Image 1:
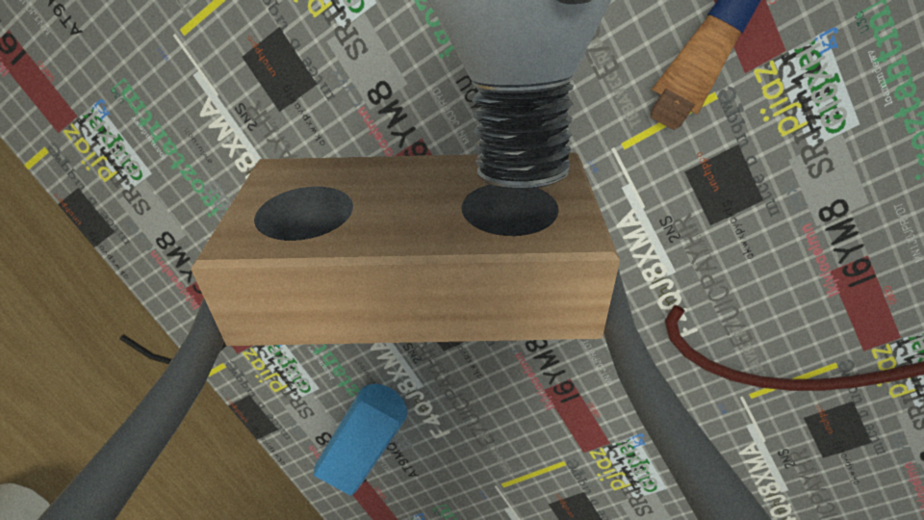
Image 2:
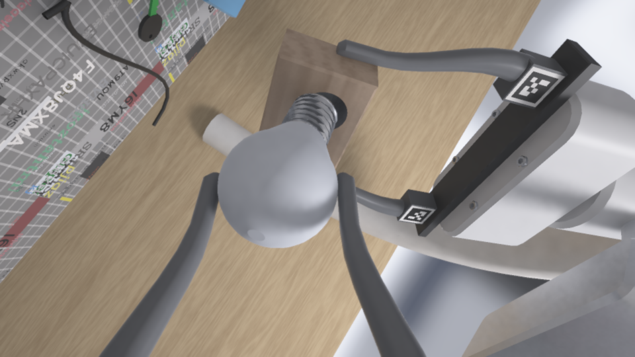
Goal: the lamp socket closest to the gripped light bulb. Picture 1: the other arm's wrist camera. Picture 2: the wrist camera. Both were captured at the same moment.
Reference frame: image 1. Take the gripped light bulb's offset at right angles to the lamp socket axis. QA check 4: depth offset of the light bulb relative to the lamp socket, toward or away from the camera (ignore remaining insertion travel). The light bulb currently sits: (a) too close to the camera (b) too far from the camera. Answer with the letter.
b
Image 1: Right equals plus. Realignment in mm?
-2.0 mm
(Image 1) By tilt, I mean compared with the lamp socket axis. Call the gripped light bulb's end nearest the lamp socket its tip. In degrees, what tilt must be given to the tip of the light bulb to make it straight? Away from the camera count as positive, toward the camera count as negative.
+9.4°
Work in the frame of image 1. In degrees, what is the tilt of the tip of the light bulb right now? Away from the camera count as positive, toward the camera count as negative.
-9.4°
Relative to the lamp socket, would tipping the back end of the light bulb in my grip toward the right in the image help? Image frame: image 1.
Yes
